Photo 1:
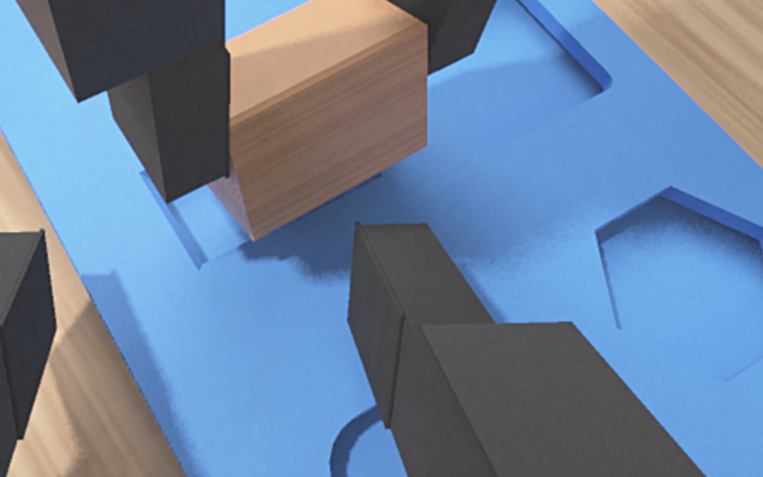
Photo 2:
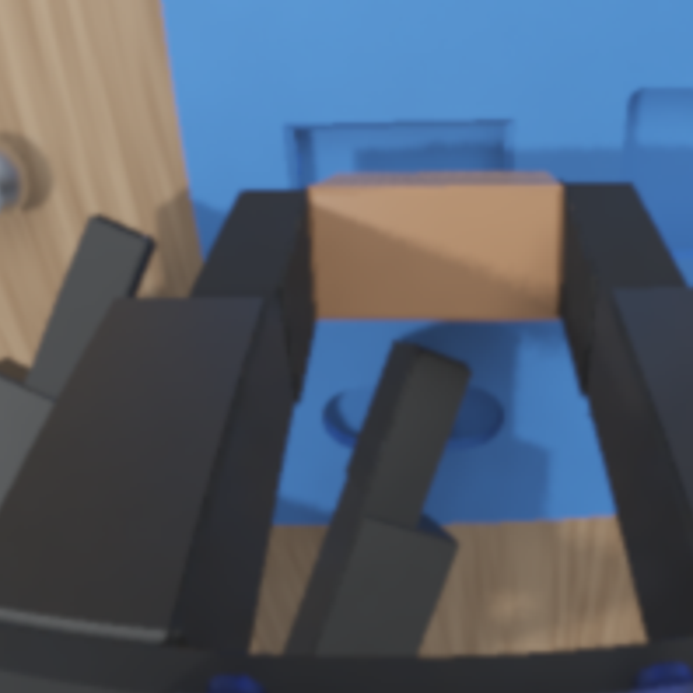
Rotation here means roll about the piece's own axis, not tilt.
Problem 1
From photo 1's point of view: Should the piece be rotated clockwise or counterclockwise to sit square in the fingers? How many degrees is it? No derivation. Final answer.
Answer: 0°
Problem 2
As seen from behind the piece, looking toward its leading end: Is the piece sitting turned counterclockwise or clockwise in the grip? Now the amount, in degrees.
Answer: 0°
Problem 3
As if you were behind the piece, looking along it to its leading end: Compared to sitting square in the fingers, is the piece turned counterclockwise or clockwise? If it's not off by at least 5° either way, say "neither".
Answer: neither
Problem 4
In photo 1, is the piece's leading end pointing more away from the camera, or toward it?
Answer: Away
